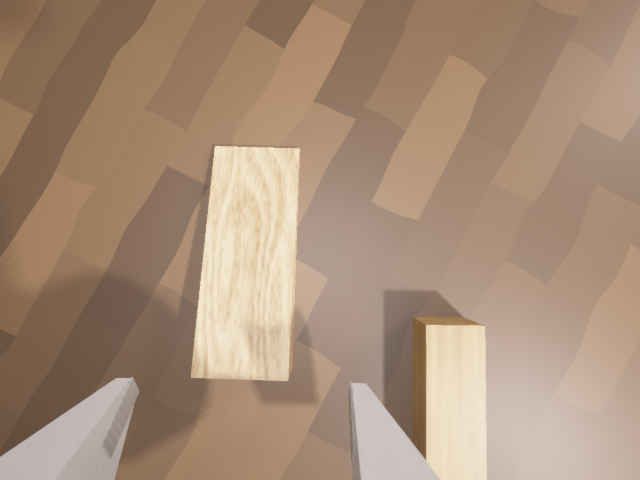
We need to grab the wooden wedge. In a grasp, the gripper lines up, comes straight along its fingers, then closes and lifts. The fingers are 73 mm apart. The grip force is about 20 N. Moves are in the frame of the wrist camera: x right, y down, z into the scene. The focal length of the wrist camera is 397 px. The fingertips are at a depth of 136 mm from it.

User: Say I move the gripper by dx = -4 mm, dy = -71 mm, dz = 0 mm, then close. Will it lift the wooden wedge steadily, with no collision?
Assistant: No

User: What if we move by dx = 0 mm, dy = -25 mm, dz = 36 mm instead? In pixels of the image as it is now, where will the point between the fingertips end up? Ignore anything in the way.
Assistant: (258, 297)

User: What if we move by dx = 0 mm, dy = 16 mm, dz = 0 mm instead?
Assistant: (242, 434)

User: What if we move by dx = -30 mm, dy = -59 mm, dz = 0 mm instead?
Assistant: (153, 213)
